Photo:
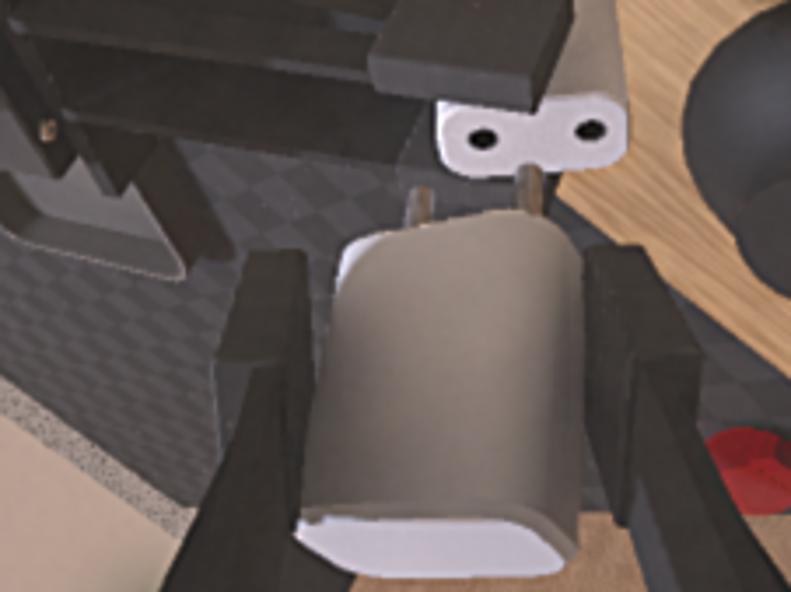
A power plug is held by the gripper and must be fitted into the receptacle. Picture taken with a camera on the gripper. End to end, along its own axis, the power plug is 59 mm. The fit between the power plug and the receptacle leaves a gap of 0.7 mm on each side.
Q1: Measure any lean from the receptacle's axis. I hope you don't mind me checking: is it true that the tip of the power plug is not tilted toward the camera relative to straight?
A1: No
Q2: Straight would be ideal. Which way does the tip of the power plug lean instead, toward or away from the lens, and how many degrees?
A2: Toward the lens, 3°
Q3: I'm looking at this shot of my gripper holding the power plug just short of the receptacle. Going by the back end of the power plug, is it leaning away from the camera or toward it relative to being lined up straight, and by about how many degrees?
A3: Away from the camera, 3°
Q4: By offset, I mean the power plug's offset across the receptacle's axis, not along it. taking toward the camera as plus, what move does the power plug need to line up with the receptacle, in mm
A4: -8.5 mm
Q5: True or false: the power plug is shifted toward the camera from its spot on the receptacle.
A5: True
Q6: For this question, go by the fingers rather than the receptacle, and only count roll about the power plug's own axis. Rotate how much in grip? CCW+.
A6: -28°
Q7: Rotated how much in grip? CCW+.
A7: +28°
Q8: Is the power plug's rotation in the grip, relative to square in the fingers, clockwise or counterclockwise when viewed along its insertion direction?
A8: Counterclockwise
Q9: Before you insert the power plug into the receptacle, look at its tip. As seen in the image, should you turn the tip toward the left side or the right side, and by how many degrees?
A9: The left side, 5 degrees
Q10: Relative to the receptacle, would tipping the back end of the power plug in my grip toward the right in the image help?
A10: Yes
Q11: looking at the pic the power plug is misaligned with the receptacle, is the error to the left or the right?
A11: to the left
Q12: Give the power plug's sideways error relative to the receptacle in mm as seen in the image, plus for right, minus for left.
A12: -10.5 mm
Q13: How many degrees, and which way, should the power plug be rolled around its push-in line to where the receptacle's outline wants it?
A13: 18° clockwise.
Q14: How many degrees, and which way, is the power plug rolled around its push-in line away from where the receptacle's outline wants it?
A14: 18° counterclockwise.
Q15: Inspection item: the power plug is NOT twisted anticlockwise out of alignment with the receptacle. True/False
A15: False
